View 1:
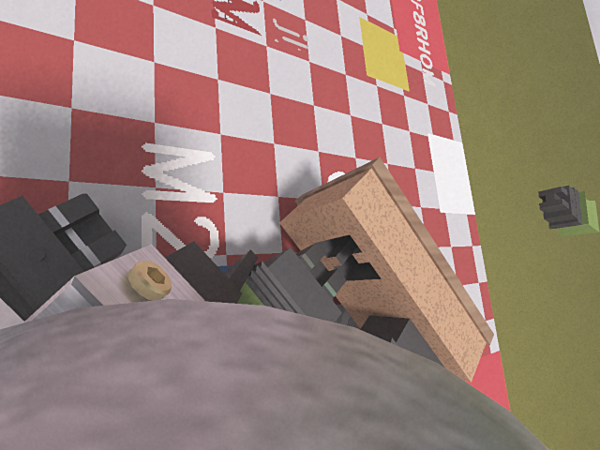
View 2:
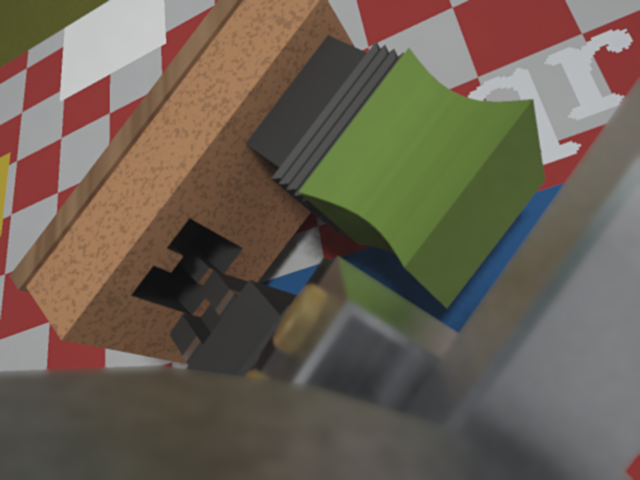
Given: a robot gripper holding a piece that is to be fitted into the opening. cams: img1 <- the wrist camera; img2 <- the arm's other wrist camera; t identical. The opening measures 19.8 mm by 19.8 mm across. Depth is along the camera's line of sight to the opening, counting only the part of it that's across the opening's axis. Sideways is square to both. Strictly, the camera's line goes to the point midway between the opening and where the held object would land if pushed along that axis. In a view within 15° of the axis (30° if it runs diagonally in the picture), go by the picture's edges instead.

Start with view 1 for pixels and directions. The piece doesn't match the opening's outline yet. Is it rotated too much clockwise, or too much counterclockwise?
It's rotated too much counterclockwise.
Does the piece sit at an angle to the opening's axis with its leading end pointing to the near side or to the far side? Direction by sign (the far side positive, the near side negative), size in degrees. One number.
7
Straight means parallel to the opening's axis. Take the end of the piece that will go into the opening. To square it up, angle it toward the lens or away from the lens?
Toward the lens
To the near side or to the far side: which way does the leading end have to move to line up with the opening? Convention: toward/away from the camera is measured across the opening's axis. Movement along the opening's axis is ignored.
Near side
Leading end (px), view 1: (318, 266)
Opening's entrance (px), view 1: (346, 259)
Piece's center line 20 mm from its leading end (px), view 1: (284, 302)
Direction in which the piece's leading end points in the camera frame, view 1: [0.60, -0.52, 0.61]
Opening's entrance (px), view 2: (190, 270)
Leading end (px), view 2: (219, 308)
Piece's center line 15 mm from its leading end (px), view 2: (253, 352)
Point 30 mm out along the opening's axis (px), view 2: (277, 357)
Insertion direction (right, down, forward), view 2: [-0.67, -0.52, 0.54]
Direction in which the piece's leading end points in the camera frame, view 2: [-0.58, -0.54, 0.61]
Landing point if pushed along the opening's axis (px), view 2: (203, 291)
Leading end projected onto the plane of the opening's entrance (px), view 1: (328, 254)
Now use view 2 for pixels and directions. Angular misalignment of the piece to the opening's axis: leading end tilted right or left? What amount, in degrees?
Right, 5 degrees
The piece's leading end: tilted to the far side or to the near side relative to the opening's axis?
Far side
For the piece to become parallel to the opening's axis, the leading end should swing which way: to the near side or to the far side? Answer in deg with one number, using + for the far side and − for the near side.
-4
